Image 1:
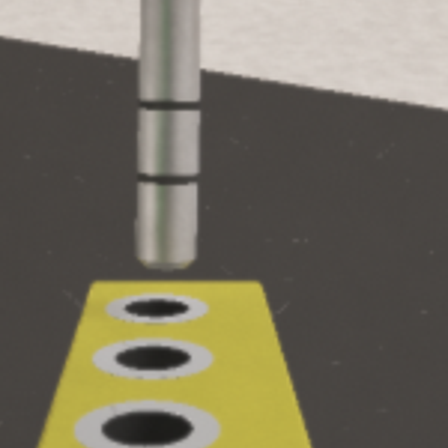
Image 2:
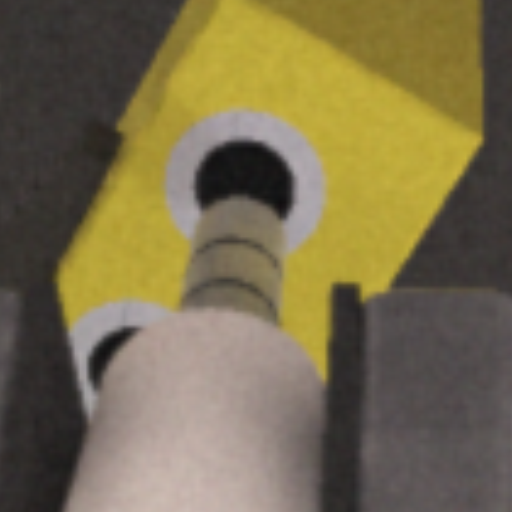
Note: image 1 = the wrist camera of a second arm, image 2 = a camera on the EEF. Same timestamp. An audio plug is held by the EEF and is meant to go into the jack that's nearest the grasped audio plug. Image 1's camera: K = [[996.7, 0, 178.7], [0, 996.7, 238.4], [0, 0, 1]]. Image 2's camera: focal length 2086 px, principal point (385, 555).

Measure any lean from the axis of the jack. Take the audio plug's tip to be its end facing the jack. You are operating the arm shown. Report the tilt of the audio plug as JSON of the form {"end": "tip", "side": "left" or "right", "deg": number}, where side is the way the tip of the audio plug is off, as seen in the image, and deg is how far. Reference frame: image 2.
{"end": "tip", "side": "left", "deg": 2}

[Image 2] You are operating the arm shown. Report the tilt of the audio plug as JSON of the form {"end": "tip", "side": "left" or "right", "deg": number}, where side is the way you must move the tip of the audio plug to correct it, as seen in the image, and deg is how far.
{"end": "tip", "side": "right", "deg": 2}

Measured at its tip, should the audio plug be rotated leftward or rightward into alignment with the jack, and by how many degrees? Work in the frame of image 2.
Rightward, 2°

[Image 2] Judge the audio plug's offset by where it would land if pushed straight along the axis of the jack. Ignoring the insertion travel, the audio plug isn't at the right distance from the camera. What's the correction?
Bring it closer to the camera.

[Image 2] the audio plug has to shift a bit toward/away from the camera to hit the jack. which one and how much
toward, 1.6 mm

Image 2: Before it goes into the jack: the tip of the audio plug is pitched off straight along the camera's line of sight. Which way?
Away from the lens
